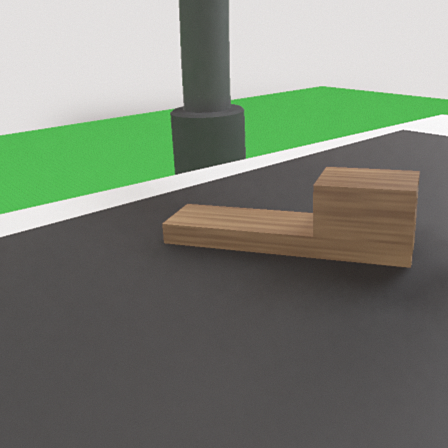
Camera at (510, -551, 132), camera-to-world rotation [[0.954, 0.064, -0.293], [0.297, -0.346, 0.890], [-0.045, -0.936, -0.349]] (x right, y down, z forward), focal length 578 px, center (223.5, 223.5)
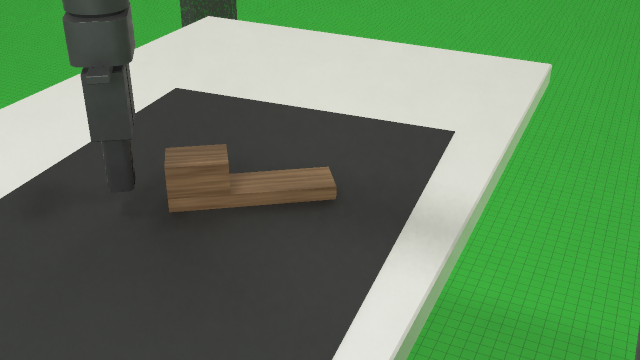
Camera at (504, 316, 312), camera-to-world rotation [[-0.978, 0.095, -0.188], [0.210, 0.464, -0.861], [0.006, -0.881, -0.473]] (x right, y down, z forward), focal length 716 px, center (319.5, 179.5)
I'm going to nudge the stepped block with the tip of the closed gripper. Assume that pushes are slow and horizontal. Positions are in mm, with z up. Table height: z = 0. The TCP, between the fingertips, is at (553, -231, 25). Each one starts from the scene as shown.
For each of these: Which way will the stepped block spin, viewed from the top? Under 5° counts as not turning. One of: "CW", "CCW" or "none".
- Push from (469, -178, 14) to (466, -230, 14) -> none
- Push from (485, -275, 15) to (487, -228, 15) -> CCW
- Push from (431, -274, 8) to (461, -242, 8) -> CW
